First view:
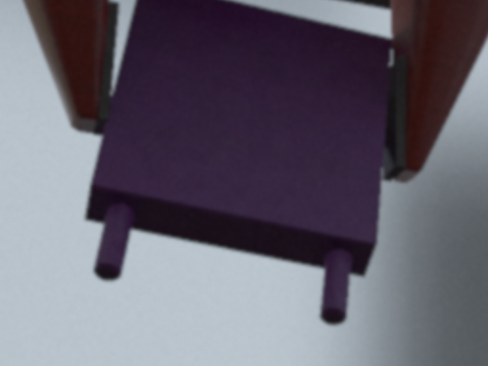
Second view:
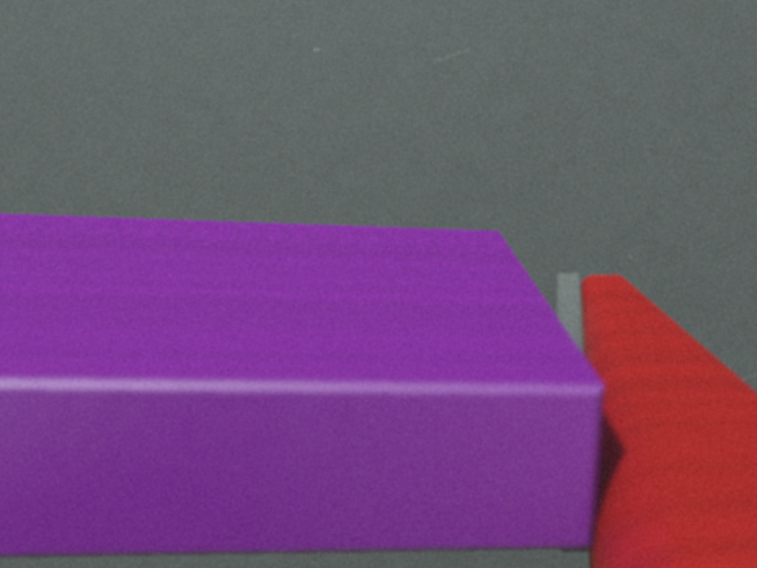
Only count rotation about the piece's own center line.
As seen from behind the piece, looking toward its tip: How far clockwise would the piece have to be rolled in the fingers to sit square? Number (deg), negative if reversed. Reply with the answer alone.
-4.1
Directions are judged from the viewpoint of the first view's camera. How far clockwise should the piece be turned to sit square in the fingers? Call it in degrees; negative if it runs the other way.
+4.1
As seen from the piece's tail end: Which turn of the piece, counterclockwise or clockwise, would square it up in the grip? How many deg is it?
4.1° counterclockwise
